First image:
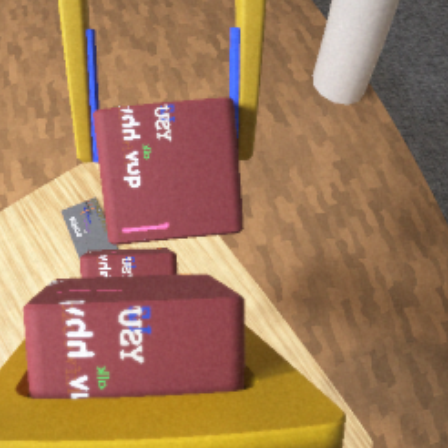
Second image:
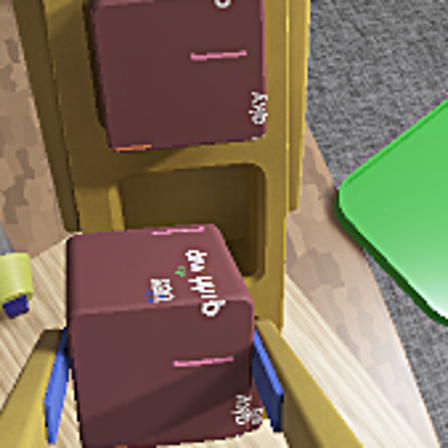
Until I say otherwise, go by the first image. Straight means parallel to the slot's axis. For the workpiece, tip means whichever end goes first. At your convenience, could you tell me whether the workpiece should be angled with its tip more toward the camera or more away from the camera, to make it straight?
Toward
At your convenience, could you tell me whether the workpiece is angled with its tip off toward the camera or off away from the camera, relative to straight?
Away
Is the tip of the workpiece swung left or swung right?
It's swung right.
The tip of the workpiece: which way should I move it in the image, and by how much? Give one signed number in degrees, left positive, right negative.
4°
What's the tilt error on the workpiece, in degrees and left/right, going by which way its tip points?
4° right
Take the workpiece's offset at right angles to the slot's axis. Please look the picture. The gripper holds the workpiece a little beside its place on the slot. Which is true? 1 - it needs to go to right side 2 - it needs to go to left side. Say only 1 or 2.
2
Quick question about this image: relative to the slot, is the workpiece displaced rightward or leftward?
It's displaced rightward.
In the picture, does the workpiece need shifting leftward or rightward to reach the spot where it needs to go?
It needs shifting leftward.
